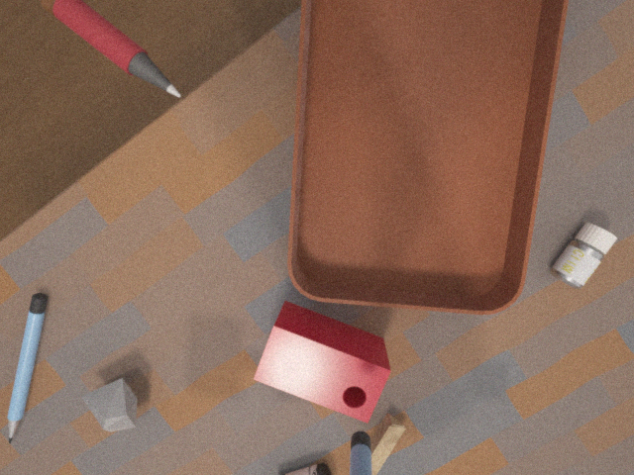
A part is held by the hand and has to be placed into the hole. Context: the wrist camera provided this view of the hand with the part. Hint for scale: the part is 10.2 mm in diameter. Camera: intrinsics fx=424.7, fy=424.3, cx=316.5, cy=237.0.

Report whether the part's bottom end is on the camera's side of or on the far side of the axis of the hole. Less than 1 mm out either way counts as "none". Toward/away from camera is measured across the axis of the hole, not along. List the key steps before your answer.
Leading end at (360, 439), hole at (354, 397)
Gap along the axis ≈ 40.3 mm
Pushed straight in, it lands at (358, 397)
Its miss has a component of 0.3 px away from the camera
Scale that way ≈ 1.5 px/mm
Offset = 0.3 / 1.5 = 0.2 mm
So: none
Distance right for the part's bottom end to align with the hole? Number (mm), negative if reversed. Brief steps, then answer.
Leading end at (360, 439), hole at (354, 397)
Gap along the axis ≈ 40.3 mm
Pushed straight in, it lands at (358, 397)
Its miss has a component of 4.0 px right
Scale that way ≈ 1.63 px/mm
Offset = 4.0 / 1.63 = 2.5 mm
So: -2.5
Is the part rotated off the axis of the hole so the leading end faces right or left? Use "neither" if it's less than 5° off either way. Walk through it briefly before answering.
Leading end at (360, 439)
20 mm back along its center line: (360, 462)
If it were straight, that would be at (362, 465)
The difference has a component of 1.3 px left
At about 2.11 px/mm, that's 1.3 / 2.11 = 0.6 mm
Its rear end leans asin(0.6 / 20) = 2° that way, so its leading end points right
So: neither
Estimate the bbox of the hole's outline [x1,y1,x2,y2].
[342, 386, 366, 407]
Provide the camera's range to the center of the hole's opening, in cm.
28.0 cm
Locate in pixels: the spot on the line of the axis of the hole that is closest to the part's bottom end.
(356, 438)
